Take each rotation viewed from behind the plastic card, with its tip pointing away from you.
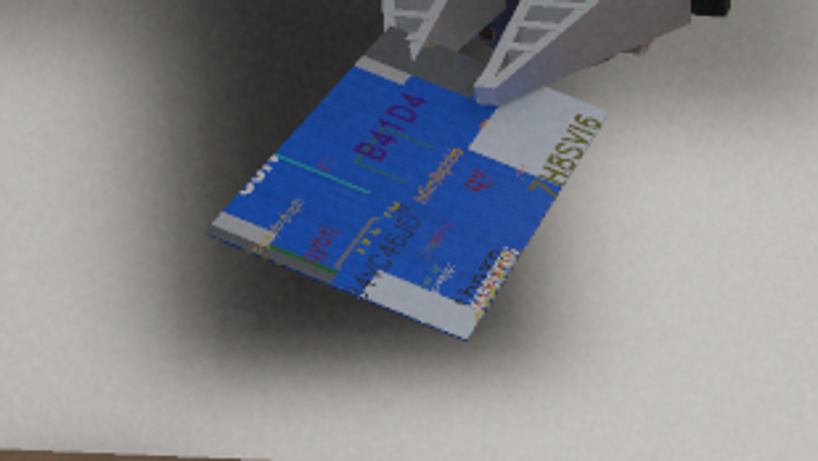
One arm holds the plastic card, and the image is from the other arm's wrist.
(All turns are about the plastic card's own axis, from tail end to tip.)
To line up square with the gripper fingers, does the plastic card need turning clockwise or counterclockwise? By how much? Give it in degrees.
clockwise, 17°
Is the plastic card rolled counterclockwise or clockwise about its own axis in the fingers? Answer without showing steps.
counterclockwise
